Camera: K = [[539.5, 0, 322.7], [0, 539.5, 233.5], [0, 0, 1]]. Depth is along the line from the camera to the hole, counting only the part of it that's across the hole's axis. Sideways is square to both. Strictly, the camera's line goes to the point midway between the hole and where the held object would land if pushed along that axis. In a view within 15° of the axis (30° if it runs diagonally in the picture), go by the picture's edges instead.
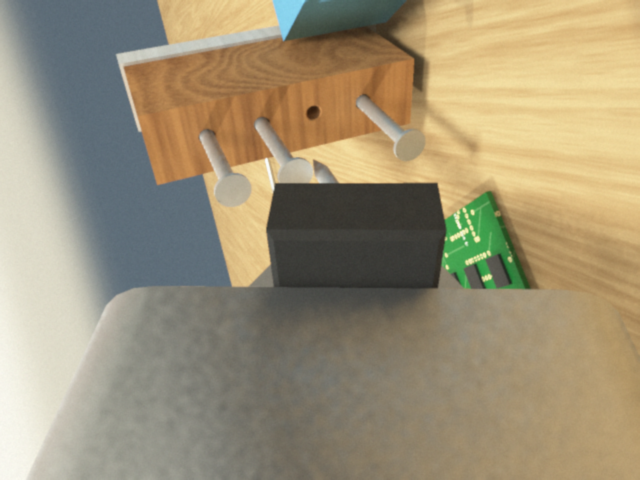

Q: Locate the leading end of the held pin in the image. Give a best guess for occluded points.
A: (313, 160)

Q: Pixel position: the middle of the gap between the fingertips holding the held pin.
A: (355, 219)

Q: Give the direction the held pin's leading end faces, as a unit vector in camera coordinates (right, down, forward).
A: [-0.35, -0.58, 0.74]

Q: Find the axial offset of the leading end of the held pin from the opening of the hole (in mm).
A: 21 mm

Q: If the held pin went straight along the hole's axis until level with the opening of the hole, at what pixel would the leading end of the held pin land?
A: (287, 125)

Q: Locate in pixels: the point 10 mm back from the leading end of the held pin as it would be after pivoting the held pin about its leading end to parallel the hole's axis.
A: (328, 179)

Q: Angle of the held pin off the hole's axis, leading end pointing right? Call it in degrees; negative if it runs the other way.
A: 1

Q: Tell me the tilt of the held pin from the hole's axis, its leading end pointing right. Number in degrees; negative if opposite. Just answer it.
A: 1

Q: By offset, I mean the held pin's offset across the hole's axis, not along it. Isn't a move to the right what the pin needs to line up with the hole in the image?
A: Yes
